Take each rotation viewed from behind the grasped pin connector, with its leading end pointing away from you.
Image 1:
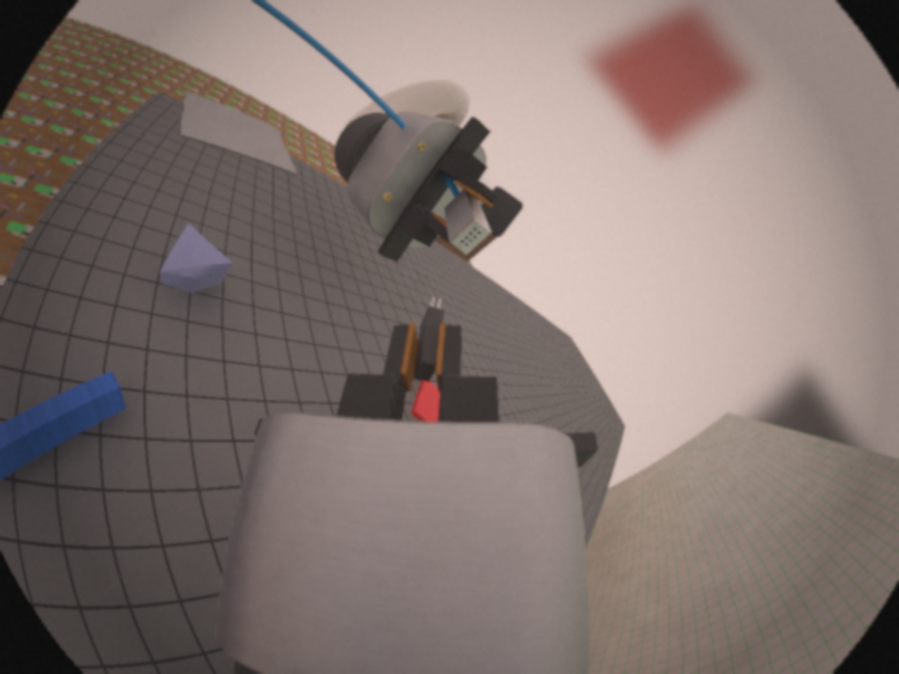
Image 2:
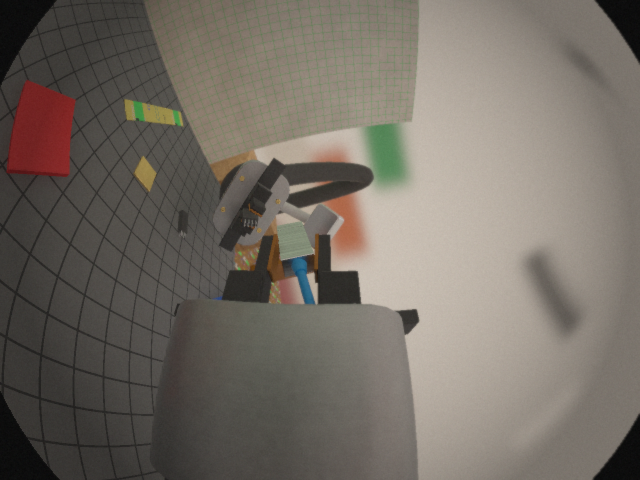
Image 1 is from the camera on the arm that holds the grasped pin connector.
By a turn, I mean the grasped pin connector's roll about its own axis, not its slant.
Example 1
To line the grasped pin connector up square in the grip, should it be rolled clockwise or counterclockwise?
counterclockwise
